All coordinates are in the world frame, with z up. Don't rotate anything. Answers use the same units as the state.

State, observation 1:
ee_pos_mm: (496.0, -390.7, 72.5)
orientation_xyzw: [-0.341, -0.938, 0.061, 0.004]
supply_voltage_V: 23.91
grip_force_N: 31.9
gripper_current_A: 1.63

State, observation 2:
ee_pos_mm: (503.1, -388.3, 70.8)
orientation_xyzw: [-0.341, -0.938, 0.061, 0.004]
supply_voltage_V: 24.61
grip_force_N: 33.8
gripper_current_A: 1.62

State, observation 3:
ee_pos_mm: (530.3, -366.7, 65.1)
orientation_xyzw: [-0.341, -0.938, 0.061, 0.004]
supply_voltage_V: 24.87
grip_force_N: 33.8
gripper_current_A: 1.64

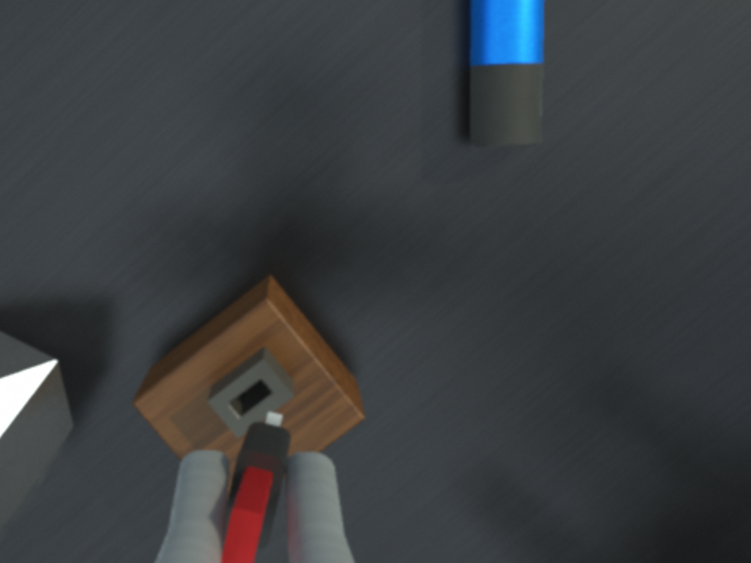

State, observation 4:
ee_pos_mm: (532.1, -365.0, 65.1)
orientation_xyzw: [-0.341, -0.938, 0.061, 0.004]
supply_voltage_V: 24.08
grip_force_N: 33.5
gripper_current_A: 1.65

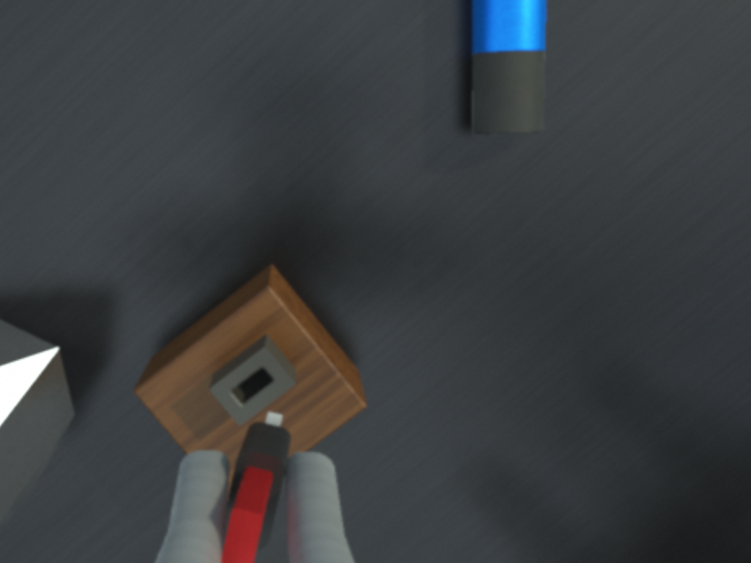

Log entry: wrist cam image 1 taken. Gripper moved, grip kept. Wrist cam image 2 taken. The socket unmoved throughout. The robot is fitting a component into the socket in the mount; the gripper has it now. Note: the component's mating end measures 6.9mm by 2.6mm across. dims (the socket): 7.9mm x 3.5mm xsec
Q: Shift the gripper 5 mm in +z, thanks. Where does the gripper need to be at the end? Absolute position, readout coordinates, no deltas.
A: (532.1, -365.0, 70.1)

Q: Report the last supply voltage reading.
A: 24.08 V

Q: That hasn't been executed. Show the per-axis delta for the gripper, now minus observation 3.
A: (1.8, 1.7, 0.0)
